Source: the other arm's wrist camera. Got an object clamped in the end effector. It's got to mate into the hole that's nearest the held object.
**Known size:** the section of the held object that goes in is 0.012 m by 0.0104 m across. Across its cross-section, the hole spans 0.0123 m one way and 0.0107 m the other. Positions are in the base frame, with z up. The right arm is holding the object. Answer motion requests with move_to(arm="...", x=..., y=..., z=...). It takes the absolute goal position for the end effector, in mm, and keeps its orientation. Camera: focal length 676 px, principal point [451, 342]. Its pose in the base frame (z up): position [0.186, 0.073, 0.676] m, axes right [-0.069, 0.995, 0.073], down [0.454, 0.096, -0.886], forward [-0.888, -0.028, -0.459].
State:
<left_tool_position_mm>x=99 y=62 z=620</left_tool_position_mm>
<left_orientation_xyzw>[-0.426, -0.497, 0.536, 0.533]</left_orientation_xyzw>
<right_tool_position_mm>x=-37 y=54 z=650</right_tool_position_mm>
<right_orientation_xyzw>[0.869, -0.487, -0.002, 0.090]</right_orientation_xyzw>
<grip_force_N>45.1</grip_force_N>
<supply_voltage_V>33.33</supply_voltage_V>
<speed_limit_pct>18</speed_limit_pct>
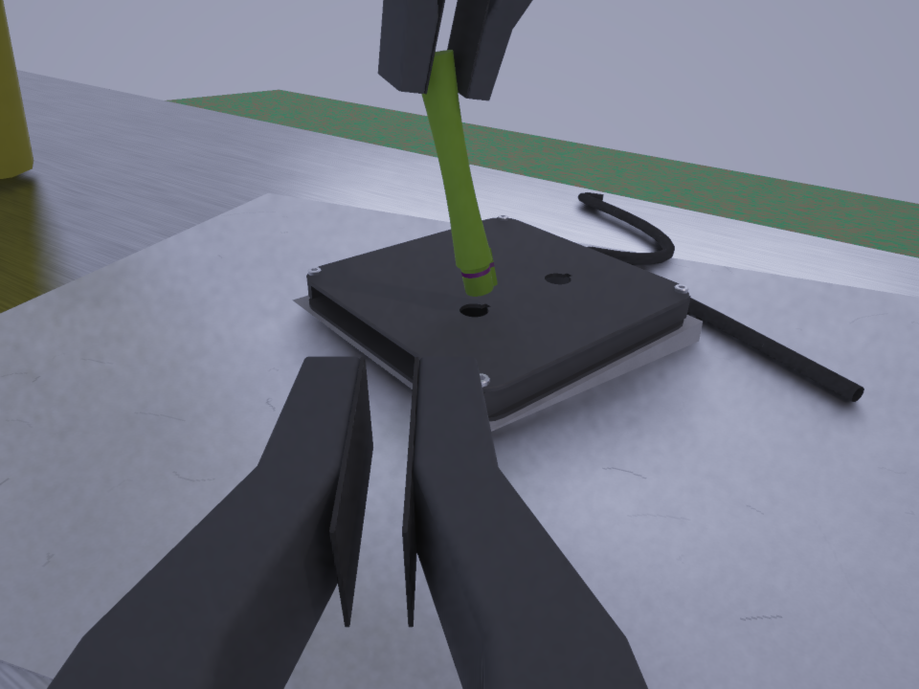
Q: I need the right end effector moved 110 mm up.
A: move_to(arm="right", x=-37, y=54, z=760)
